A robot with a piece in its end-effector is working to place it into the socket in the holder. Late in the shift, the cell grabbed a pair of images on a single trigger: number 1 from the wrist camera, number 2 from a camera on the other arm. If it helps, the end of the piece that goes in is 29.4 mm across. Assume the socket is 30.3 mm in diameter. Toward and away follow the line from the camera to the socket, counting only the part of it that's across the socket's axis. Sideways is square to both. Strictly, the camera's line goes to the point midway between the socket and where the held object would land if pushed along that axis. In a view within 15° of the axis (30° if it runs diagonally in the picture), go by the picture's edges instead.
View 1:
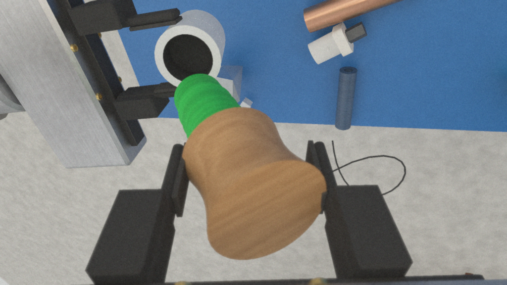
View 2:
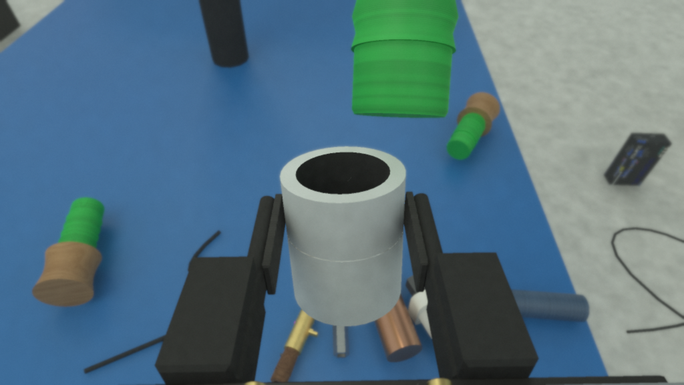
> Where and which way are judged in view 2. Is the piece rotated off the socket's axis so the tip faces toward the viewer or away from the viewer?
toward
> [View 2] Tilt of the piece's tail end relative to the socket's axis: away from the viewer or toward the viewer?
away
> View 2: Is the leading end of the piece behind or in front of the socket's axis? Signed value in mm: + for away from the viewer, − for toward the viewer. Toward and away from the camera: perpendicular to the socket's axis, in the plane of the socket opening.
4.9
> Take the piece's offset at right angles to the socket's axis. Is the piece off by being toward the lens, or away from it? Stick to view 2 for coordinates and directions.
Away from the lens, 4.9 mm.
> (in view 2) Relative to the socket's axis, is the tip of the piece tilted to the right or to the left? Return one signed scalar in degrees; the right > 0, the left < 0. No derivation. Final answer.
-3
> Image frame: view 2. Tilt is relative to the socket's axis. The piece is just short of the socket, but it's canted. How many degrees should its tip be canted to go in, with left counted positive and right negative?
-3°
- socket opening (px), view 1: (188, 59)
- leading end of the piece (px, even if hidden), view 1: (198, 96)
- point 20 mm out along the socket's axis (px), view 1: (182, 71)
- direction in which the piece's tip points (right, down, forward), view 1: [-0.39, -0.51, 0.77]
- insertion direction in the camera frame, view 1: [-0.03, -0.55, 0.84]
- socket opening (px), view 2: (342, 171)
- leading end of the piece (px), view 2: (398, 115)
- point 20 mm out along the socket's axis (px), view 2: (340, 110)
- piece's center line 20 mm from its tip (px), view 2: (402, 48)
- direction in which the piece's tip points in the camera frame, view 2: [-0.04, 0.99, 0.14]
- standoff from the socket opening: 16.5 mm
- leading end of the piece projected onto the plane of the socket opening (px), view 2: (397, 164)
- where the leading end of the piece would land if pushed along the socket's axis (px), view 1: (201, 85)
